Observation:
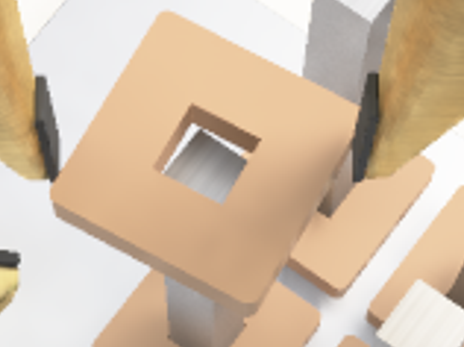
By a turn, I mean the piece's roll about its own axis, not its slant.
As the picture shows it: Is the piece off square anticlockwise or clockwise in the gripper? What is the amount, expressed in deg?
29° clockwise

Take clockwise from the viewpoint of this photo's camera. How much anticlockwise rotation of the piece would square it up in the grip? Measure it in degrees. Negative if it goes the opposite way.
+29

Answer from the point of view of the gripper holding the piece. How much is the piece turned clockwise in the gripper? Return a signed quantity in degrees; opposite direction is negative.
+29
